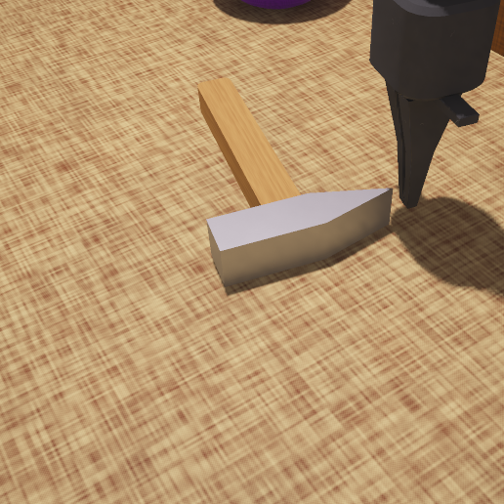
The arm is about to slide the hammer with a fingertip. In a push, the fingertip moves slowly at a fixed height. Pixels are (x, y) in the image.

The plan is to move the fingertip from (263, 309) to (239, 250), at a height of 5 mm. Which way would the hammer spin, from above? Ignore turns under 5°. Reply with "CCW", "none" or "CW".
CW
